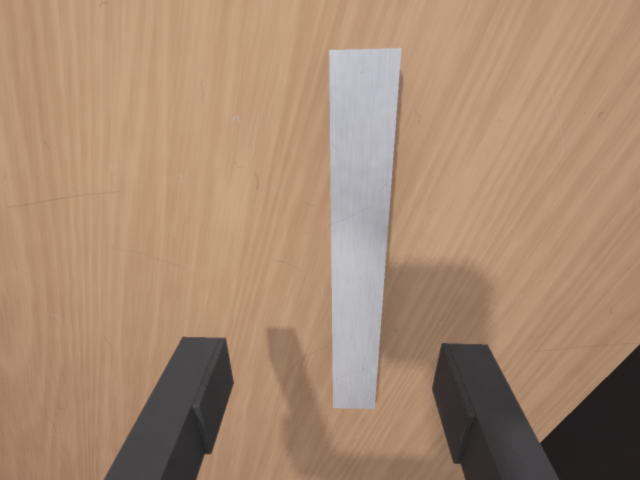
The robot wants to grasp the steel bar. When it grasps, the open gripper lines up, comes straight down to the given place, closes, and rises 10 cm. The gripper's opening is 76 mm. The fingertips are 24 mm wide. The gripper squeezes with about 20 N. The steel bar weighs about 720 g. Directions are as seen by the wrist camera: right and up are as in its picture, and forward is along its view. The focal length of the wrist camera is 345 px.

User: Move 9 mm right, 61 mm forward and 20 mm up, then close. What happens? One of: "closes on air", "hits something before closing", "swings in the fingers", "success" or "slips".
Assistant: success

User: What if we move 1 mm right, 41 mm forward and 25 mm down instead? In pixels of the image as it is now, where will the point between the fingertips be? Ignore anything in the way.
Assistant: (330, 385)

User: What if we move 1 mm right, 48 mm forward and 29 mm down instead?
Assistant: (331, 387)
